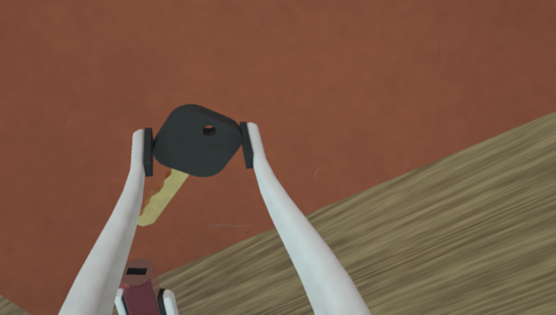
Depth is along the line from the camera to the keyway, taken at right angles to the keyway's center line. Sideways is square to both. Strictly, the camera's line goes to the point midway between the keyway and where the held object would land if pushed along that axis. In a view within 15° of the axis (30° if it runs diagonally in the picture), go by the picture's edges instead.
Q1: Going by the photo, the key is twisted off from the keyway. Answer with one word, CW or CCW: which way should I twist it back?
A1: CW
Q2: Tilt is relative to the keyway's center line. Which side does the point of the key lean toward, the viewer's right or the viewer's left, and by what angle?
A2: The viewer's left, 31°
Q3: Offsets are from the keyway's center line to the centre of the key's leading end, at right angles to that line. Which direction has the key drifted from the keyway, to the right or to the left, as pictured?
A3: It has drifted to the right.
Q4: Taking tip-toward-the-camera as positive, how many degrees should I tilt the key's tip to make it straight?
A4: 16 degrees
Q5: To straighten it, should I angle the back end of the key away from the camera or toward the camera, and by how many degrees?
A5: Away from the camera, 16 degrees
